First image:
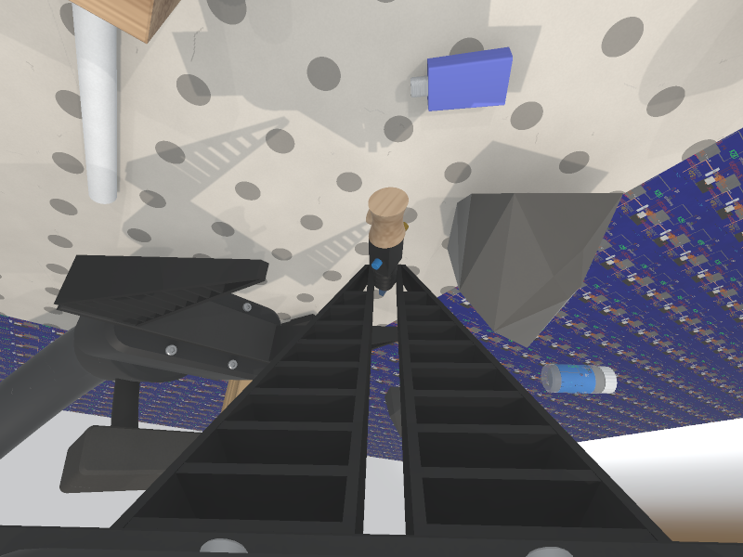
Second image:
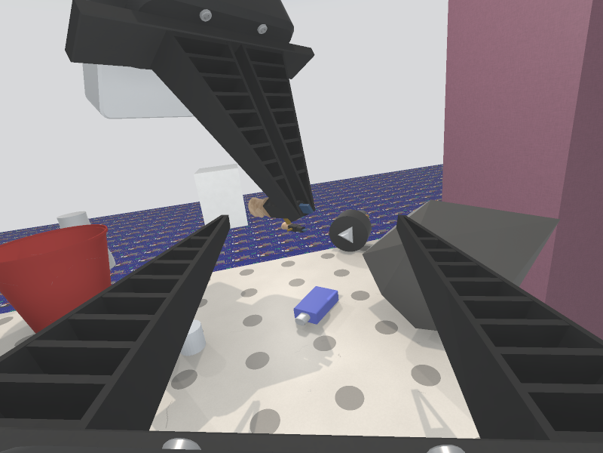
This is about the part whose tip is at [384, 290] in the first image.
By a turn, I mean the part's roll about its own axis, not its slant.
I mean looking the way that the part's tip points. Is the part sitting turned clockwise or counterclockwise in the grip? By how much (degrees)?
clockwise, 29.8°

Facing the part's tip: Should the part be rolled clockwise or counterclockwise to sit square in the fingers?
clockwise
